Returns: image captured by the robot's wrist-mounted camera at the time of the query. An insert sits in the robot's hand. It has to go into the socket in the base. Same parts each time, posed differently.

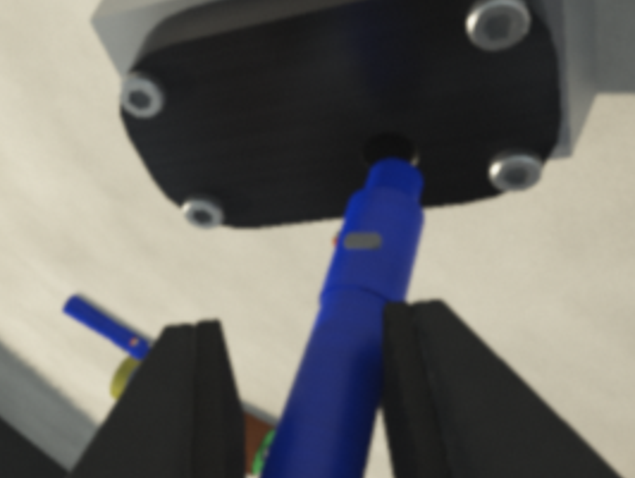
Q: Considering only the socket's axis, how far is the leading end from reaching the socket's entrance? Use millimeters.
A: 7.7 mm

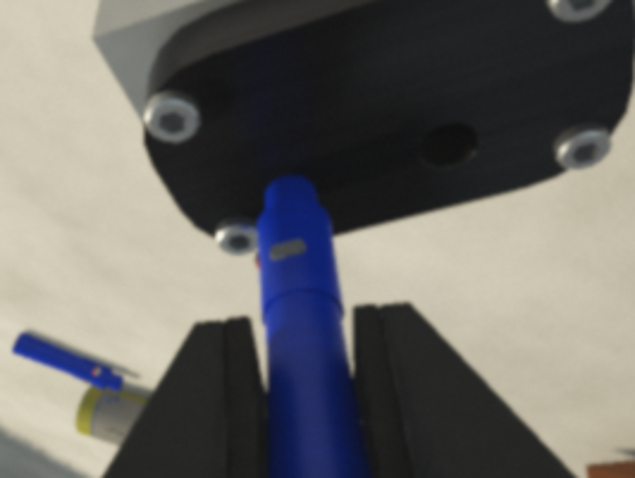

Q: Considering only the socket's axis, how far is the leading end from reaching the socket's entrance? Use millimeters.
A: 1.1 mm

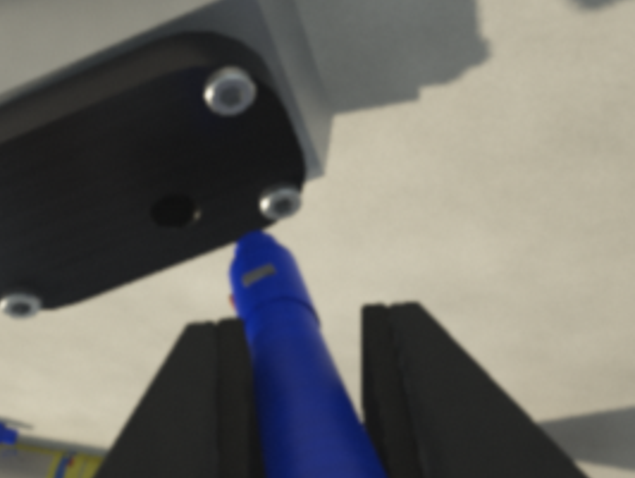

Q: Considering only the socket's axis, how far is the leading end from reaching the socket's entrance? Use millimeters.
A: 12.4 mm

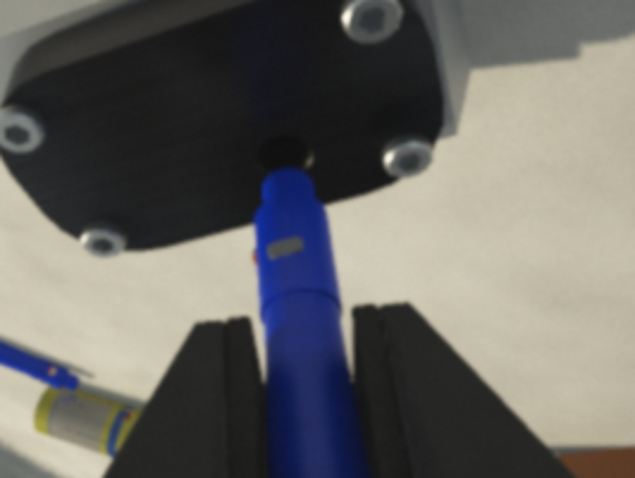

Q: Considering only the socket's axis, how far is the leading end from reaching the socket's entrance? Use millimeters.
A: 5.1 mm

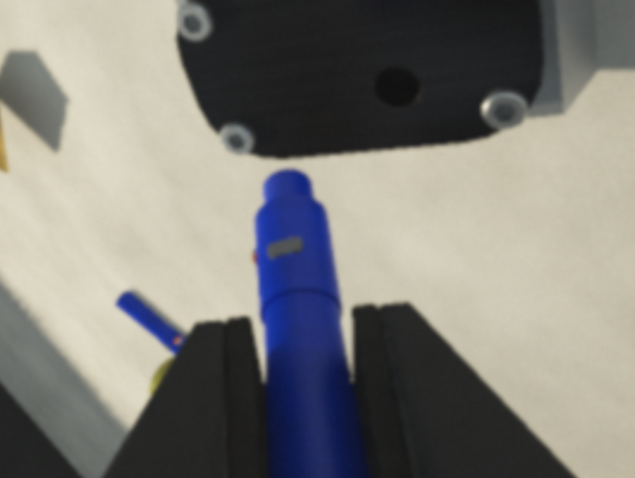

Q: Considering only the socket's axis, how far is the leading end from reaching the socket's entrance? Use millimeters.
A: 28.5 mm

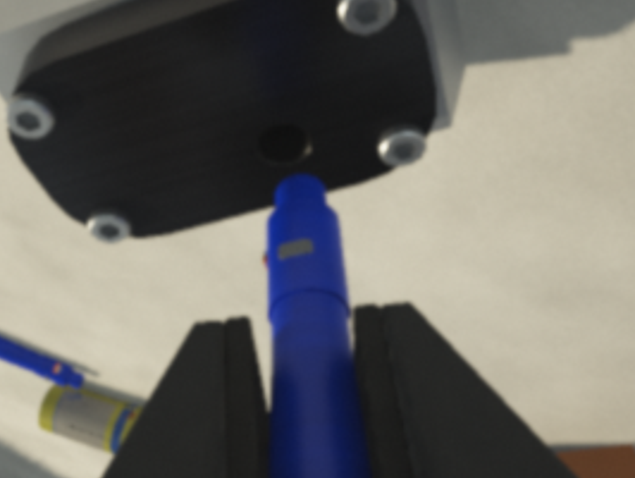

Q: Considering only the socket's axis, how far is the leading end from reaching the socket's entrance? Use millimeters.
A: 8.9 mm

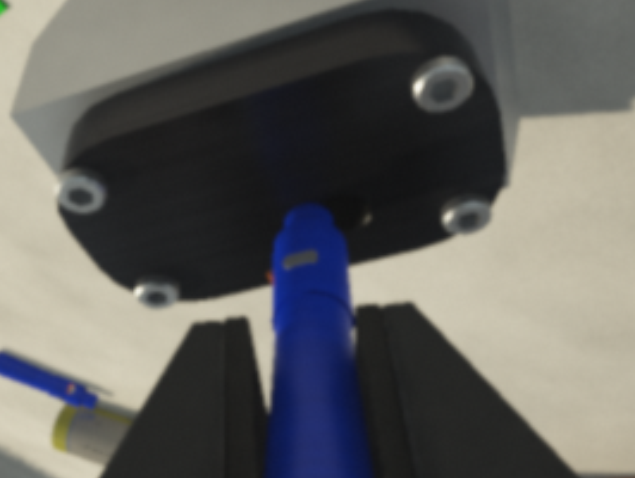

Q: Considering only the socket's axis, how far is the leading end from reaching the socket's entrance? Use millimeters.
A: 0.9 mm

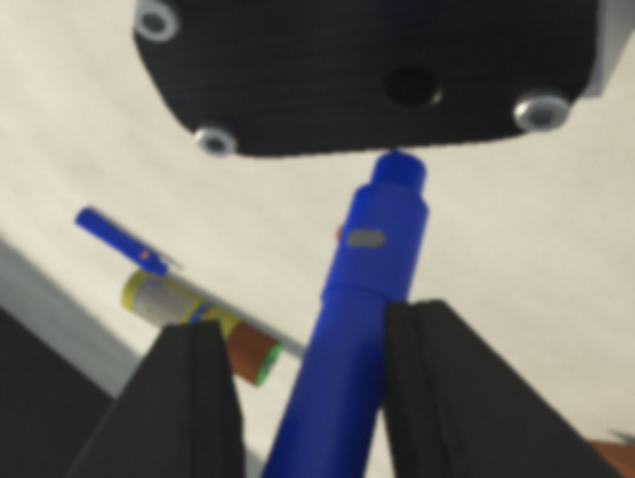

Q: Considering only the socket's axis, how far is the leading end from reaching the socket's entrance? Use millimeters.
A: 11.6 mm
